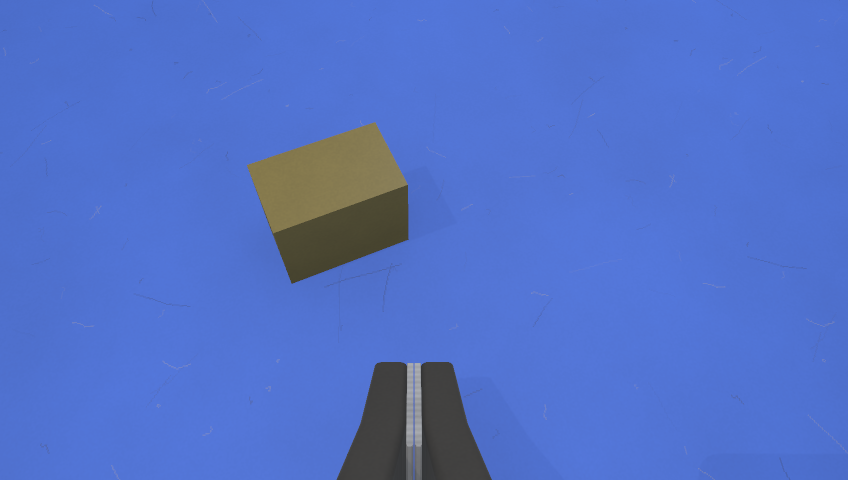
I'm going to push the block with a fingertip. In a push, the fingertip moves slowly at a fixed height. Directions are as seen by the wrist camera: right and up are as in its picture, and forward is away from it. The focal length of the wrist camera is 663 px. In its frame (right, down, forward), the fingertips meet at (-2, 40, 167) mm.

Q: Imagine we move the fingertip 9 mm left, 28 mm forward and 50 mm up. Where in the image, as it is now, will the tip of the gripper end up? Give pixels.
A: (385, 207)

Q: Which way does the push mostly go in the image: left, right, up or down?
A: up

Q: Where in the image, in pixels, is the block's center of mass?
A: (332, 204)

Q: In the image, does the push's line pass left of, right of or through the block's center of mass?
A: Right of it

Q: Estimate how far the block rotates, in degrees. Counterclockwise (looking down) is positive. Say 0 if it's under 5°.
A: 31
